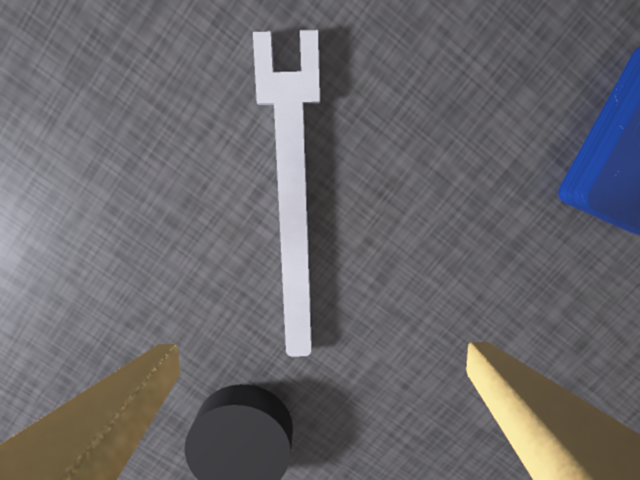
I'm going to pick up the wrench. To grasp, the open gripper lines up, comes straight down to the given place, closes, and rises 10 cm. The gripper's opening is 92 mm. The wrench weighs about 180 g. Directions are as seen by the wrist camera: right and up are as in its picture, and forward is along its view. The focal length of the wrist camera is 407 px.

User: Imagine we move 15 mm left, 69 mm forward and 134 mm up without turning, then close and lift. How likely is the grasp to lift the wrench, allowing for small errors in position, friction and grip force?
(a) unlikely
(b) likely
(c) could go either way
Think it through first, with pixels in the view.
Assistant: Open fingertips: (198, 43) and (386, 41)
Their height above the table: 4 mm
Way in: clear.
The fingers overlap it by 4 mm from their tips.
Width at the pads: 30 mm
Once gripped, the pads press on it head-on.
Weight: about 180 g
Center of mass: (292, 191), 73 mm horizontally from the middle of where it's gripped
The pads can hold that.
Answer: b

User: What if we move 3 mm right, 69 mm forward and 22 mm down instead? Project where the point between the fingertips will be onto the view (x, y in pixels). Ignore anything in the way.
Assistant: (327, 360)

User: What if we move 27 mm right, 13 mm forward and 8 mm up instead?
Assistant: (400, 325)

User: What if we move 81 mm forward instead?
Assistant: (321, 312)

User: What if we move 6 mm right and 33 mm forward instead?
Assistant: (337, 333)

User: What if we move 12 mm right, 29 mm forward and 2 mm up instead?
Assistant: (353, 330)

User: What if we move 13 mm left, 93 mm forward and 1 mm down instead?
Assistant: (298, 309)

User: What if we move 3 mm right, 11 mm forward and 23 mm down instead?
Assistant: (332, 416)

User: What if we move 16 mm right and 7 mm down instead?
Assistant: (371, 381)
